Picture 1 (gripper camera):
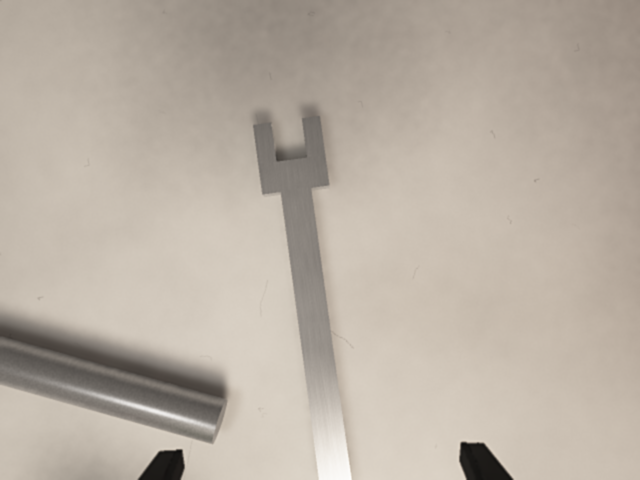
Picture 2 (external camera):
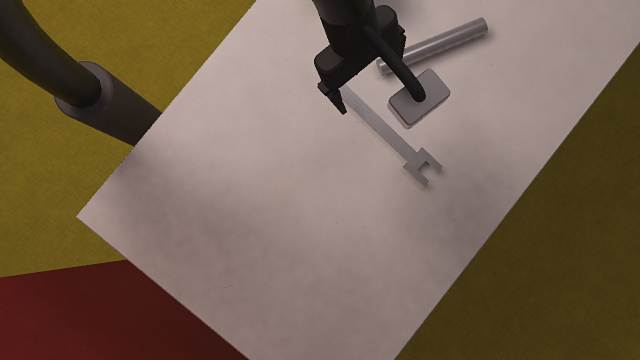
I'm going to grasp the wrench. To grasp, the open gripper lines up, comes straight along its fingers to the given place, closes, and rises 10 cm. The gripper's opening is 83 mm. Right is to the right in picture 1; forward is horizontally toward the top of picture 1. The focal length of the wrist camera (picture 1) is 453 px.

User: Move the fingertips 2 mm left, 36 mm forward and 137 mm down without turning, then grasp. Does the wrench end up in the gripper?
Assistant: Yes

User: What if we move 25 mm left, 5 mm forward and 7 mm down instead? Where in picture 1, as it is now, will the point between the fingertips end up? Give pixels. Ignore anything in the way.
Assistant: [241, 430]

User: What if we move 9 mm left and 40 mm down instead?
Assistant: [298, 410]

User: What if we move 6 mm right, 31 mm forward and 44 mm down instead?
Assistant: [335, 328]

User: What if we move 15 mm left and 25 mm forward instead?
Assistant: [272, 368]
